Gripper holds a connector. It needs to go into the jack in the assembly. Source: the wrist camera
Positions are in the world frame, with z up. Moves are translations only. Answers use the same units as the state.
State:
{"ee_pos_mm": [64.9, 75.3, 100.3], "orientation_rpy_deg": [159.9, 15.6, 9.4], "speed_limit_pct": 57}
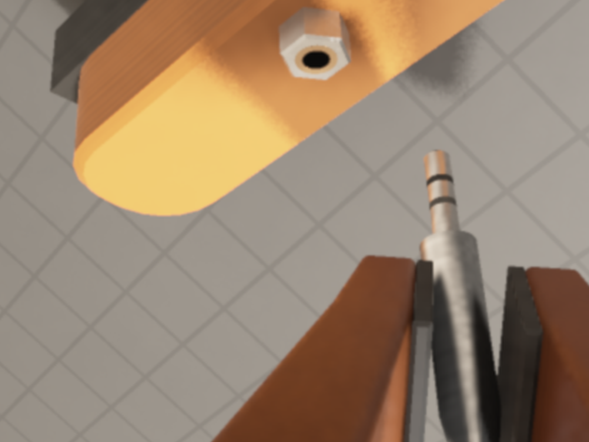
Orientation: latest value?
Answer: [159.9, 15.6, 9.4]
